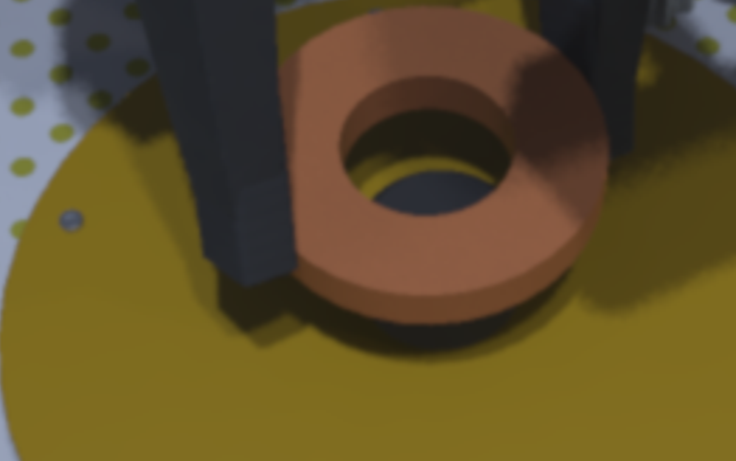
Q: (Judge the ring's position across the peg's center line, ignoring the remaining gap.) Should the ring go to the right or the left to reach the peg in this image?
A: The right
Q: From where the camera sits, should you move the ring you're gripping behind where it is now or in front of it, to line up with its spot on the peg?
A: In front
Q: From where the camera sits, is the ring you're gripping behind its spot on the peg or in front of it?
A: Behind
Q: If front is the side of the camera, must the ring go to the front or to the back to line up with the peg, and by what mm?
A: To the front, 9 mm.
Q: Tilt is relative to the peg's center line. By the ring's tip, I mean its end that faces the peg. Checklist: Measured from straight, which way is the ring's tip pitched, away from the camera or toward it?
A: The tip is pitched 2° away from the camera.
